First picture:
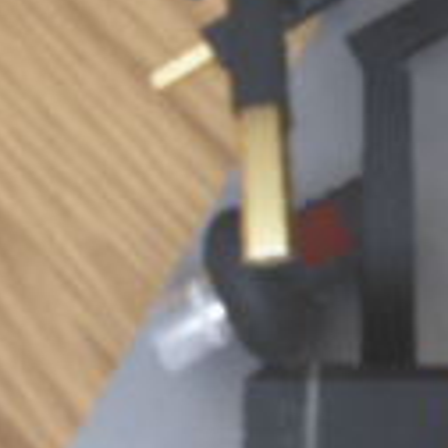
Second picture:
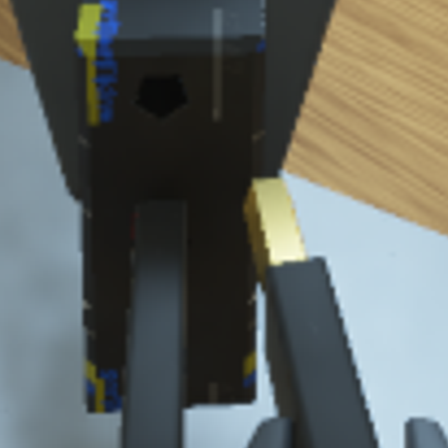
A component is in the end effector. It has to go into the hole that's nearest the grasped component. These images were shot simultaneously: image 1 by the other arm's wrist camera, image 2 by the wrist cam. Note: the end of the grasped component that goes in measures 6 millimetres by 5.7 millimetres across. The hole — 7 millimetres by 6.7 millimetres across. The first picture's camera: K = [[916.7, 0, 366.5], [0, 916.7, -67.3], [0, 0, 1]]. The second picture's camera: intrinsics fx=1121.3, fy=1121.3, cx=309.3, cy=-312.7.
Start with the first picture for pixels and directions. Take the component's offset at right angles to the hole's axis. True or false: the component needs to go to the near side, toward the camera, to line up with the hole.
True
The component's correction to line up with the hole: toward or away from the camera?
Toward
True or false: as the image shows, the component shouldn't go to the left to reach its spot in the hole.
True
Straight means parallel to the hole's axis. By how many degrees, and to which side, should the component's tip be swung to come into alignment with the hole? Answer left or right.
7 degrees, left
